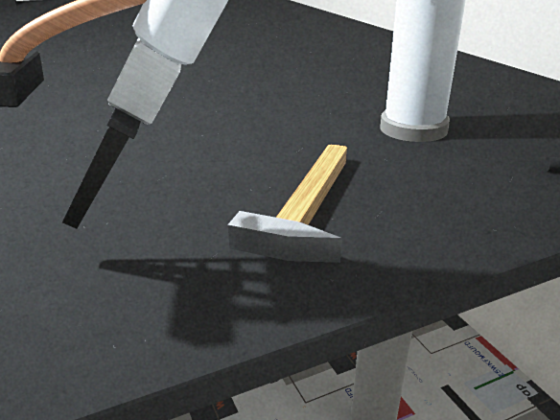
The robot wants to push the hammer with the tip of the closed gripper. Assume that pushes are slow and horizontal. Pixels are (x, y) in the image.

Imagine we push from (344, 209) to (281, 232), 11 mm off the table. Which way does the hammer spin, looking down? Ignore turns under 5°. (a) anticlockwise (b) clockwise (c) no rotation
a
